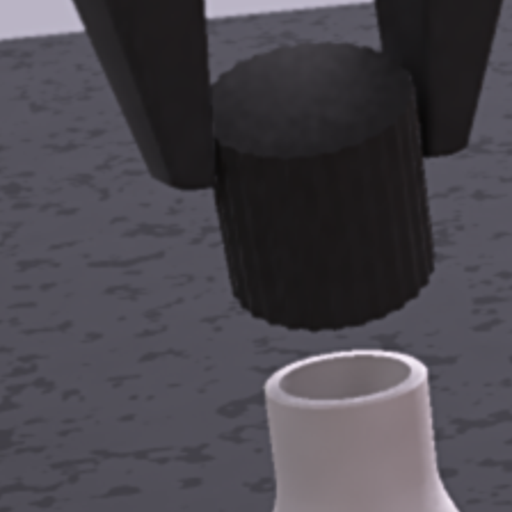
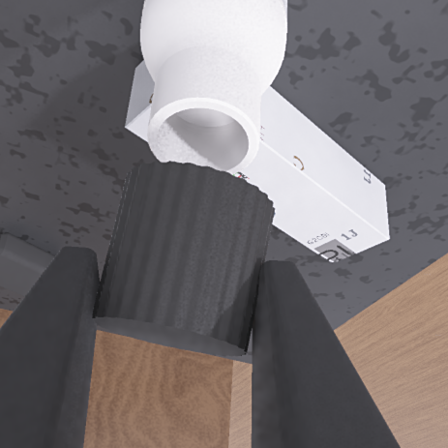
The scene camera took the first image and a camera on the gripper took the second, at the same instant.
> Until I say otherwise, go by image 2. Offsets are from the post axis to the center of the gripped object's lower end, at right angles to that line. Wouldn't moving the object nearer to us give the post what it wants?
No

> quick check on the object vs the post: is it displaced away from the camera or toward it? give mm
toward the camera, 1.9 mm

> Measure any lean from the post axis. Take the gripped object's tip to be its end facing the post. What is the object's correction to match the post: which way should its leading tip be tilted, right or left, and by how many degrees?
Left, 7 degrees

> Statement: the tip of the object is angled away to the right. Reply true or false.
true

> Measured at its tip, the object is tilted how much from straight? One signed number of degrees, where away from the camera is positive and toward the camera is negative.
-17°

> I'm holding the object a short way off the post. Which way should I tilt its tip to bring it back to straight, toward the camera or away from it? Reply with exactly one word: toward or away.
away
